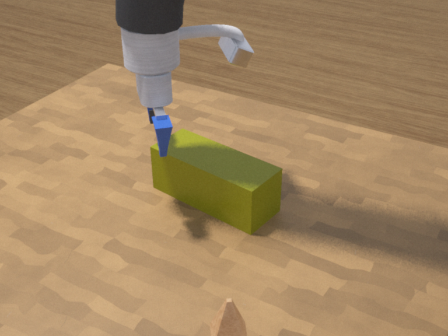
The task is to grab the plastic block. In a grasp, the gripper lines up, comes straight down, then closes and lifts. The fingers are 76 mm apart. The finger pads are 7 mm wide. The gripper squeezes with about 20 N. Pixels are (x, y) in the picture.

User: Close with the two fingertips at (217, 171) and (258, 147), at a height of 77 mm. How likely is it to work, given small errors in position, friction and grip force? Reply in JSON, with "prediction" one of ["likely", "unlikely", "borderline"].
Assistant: {"prediction": "unlikely"}
